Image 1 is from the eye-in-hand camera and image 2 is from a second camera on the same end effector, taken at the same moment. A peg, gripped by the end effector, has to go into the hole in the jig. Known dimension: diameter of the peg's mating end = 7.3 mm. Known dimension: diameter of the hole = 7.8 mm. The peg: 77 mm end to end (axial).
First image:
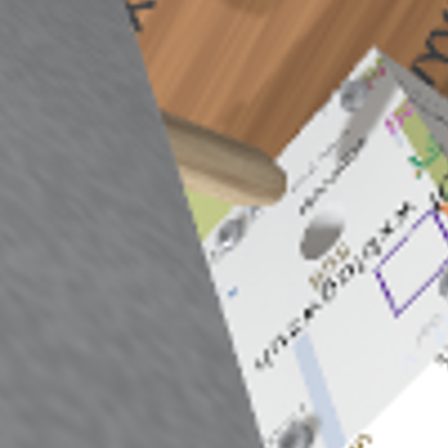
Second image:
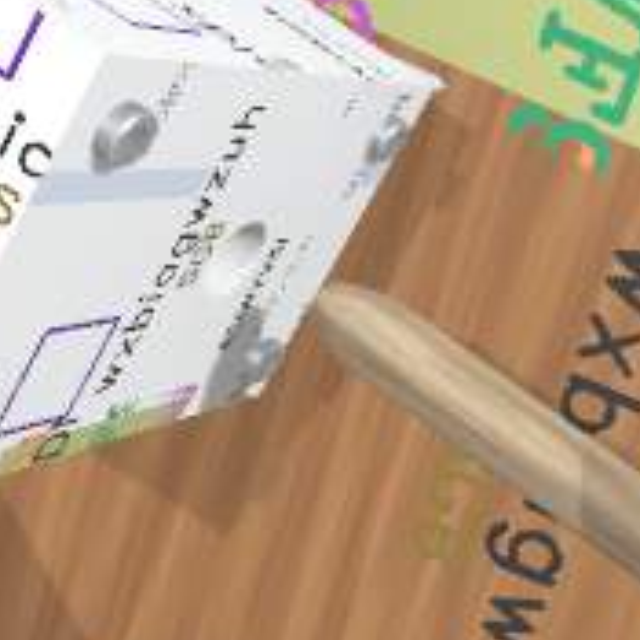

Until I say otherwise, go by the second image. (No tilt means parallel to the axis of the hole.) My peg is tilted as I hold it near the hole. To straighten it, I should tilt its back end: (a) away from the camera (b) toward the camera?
a
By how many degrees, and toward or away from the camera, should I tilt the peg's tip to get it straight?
17 degrees, toward the camera.
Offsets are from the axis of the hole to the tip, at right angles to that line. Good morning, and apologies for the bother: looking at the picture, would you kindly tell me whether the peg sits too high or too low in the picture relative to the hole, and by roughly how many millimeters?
Too high, by 1 mm
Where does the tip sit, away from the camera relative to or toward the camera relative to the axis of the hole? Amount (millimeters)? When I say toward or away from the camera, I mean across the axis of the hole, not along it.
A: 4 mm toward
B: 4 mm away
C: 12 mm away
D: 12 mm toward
B
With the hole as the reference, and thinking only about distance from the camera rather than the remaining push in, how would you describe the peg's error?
Further from the camera than the target
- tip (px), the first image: (272, 186)
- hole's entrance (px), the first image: (323, 231)
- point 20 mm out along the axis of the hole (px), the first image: (196, 152)
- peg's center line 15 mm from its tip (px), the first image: (182, 152)
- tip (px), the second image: (331, 304)
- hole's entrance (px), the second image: (234, 260)
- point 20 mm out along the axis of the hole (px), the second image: (443, 395)
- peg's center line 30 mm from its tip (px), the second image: (594, 493)
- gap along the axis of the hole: 7 mm
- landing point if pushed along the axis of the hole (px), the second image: (258, 257)
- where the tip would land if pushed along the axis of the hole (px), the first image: (315, 213)
